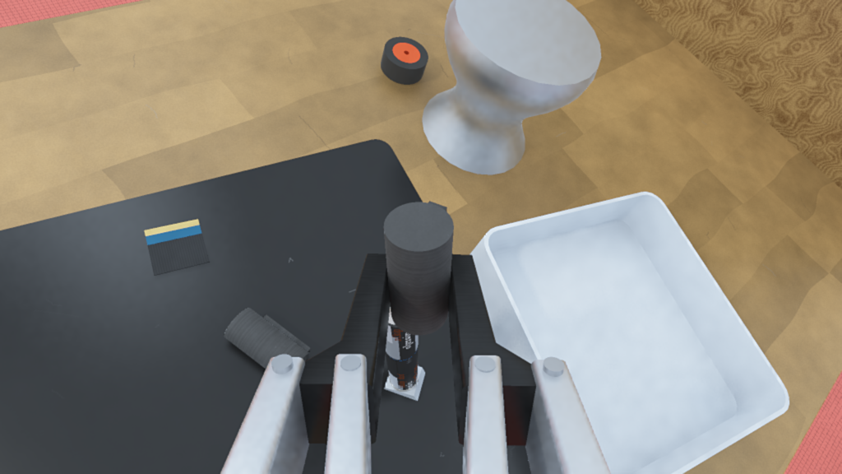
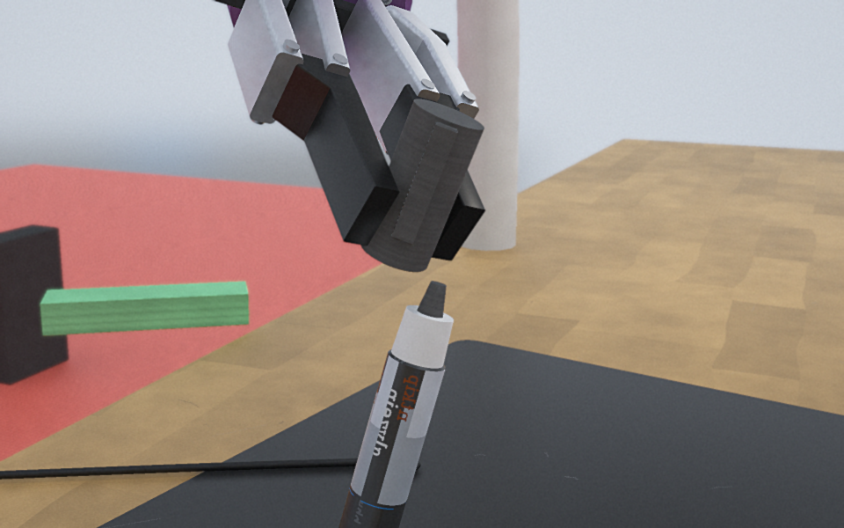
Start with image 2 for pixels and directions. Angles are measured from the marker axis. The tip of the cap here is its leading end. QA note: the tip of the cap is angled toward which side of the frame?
Left
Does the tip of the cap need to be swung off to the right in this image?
Yes.
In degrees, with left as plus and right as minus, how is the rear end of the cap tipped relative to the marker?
-6.0°
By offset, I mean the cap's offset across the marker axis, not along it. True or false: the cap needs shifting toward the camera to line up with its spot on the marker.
True
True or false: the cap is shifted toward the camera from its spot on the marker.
False
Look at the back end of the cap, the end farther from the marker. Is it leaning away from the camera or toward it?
Toward it
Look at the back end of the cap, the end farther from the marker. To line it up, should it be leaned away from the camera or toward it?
Away
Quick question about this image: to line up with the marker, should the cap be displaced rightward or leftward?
It should be displaced rightward.
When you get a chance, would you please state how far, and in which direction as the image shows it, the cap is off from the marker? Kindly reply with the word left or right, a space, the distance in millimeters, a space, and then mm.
left 13.7 mm
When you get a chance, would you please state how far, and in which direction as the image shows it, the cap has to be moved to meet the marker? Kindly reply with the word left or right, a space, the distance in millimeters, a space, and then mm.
right 13.7 mm
